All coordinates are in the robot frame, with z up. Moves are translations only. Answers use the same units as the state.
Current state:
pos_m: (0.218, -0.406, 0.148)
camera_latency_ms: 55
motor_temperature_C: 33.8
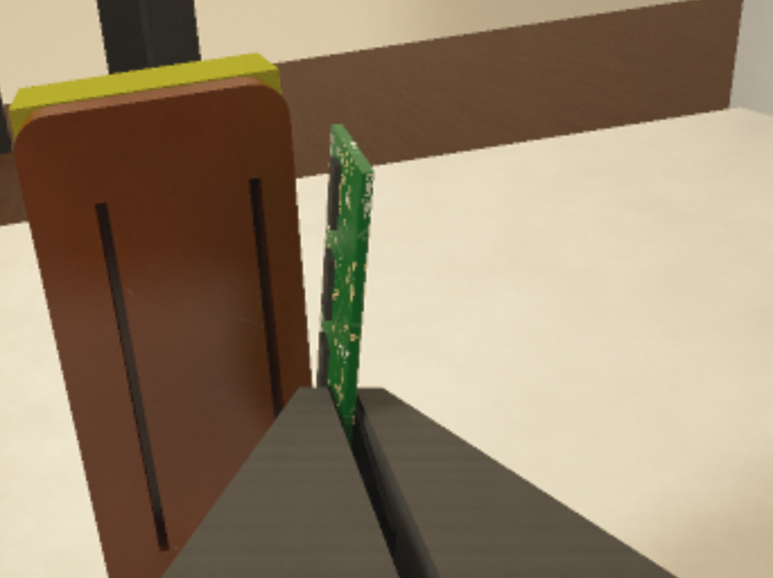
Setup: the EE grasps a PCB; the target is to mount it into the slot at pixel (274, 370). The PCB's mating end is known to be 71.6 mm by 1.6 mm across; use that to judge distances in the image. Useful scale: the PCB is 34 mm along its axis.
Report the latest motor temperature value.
33.8 C
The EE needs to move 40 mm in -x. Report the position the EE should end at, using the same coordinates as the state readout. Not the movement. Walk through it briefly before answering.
Now at (0.218, -0.406, 0.148)
Move by (-0.040, 0.000, 0.000)
x: 0.218 - 0.040 = 0.178
y: -0.406 + 0.000 = -0.406
z: 0.148 + 0.000 = 0.148
=> (0.178, -0.406, 0.148)
